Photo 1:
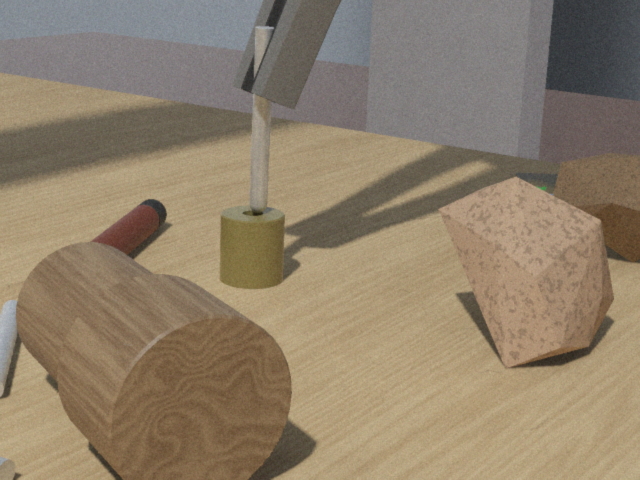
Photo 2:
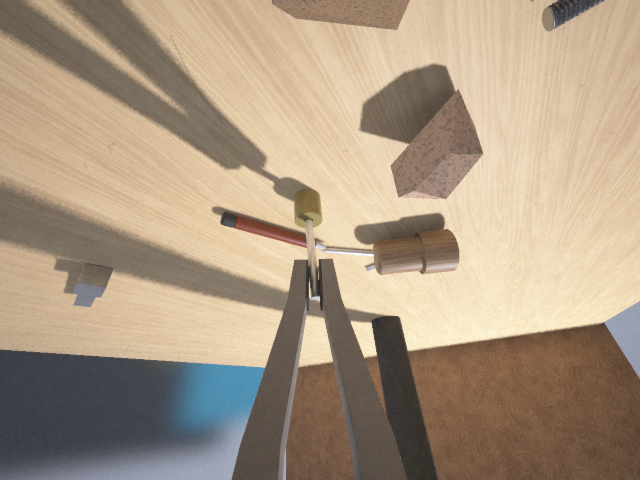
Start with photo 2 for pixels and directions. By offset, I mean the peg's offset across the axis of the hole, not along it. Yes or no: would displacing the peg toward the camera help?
No

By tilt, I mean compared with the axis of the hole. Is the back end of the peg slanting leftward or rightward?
It slants rightward.

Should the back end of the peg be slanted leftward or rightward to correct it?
It should be slanted leftward.

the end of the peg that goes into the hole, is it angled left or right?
left
